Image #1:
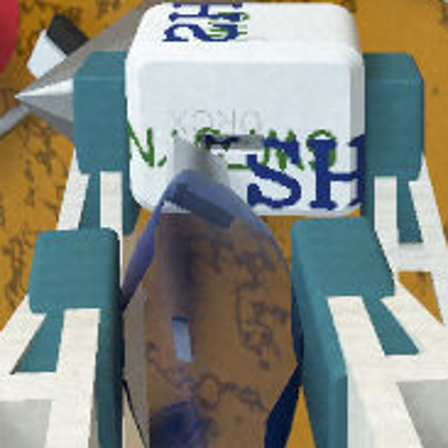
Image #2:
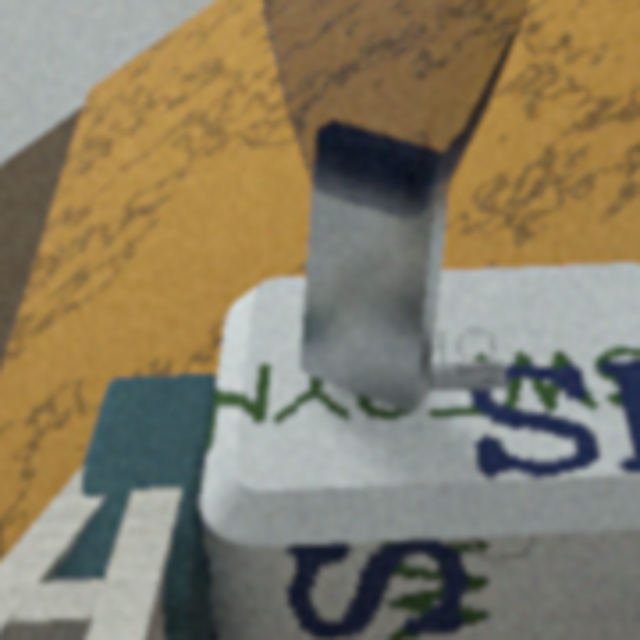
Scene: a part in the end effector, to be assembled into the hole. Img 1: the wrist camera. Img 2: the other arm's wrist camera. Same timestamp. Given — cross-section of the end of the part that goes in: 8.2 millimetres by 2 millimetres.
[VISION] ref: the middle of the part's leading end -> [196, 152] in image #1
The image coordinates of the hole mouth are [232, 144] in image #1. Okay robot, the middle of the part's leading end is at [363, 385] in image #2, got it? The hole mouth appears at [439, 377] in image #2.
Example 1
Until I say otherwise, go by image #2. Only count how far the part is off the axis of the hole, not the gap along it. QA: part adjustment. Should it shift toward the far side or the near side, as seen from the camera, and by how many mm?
Far side, 1 mm

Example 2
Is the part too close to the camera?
Yes.

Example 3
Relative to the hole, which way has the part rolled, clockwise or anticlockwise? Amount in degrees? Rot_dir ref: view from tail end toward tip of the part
28.9° clockwise

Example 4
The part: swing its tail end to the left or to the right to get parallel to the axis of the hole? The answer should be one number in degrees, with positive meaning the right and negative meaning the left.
-6.4

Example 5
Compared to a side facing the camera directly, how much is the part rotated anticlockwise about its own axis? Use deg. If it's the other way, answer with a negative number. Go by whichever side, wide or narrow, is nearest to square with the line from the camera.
-26.1

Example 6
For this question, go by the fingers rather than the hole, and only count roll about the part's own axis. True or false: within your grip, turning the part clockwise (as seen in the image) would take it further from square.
True

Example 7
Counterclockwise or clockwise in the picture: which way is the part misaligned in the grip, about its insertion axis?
clockwise

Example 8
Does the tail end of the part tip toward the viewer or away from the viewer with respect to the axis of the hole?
Away

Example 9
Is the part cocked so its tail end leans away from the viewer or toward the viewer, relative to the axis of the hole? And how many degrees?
3.7° away
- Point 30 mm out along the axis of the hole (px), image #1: [218, 270]
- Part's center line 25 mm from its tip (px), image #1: [203, 242]
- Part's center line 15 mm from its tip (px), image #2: [381, 168]
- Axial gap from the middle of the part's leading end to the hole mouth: 0 mm
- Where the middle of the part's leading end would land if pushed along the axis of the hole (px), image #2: [363, 392]
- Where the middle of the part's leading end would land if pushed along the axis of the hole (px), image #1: [197, 151]

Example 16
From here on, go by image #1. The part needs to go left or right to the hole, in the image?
Right

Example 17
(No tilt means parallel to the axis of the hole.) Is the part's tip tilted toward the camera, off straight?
No.

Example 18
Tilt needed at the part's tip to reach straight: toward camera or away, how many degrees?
Toward, 4.6°
